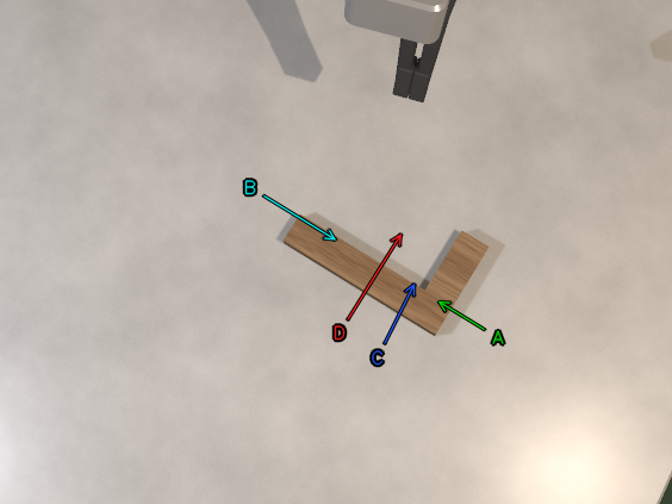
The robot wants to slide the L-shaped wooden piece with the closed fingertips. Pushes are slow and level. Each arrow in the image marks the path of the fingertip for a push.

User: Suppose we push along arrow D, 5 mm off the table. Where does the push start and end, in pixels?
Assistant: From (347, 319) to (400, 235)

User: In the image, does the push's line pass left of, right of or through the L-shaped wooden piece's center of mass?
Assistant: Left of it

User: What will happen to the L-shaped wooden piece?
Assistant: It slides, and turns clockwise by about 25° (seen from above).
